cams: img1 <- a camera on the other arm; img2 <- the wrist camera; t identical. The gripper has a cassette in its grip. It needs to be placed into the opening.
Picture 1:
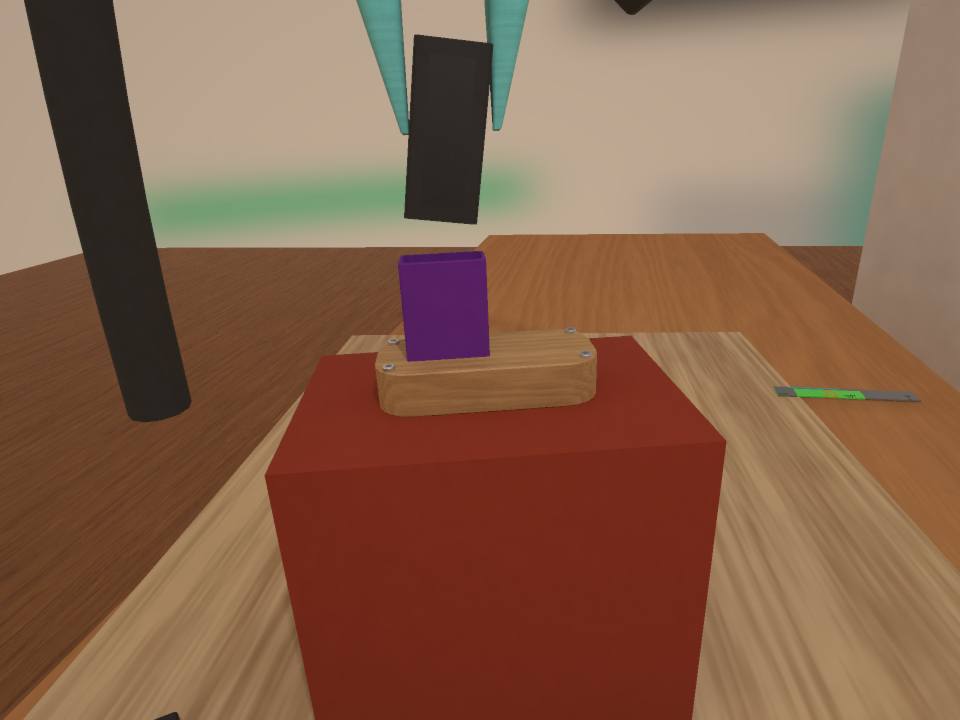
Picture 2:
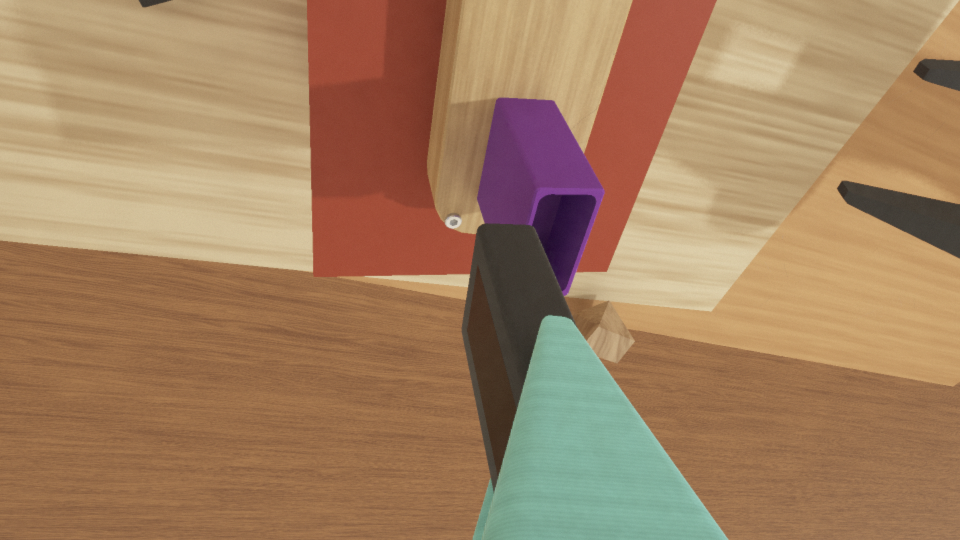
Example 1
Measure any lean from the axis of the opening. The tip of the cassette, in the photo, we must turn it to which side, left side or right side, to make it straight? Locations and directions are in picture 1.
right

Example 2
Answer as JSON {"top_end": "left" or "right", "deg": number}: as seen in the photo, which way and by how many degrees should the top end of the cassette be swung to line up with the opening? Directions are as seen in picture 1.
{"top_end": "left", "deg": 8.2}

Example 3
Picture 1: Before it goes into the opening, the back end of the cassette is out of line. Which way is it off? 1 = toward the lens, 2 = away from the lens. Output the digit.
2

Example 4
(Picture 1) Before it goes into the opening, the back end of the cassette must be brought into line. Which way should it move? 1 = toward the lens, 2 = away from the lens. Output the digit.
1

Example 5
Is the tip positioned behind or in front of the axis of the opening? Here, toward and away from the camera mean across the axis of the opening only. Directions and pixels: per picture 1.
Behind

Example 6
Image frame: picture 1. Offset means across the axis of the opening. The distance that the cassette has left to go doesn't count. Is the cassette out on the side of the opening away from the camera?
Yes

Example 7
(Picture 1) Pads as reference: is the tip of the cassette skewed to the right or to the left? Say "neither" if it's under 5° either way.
Left

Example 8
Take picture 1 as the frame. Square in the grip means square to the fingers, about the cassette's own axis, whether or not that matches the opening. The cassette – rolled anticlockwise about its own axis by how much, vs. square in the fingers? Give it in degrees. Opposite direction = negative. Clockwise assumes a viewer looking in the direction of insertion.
0.3
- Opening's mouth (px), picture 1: (441, 257)
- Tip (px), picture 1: (440, 220)
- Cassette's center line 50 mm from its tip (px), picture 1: (451, 69)
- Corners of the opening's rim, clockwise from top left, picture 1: (403, 255), (479, 251), (482, 258), (401, 263)
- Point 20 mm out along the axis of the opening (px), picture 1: (437, 197)
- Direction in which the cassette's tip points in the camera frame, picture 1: [-0.09, 0.95, 0.31]
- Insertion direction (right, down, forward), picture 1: [0.04, 0.93, 0.37]
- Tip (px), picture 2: (496, 282)
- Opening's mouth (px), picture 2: (553, 247)
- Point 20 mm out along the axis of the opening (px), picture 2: (583, 319)
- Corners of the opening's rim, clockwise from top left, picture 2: (540, 194), (599, 194), (564, 293), (512, 294)
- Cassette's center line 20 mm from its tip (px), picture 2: (517, 354)
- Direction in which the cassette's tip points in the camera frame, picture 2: [-0.15, -0.57, 0.80]
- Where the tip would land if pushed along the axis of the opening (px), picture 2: (485, 246)
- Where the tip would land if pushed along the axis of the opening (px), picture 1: (442, 248)
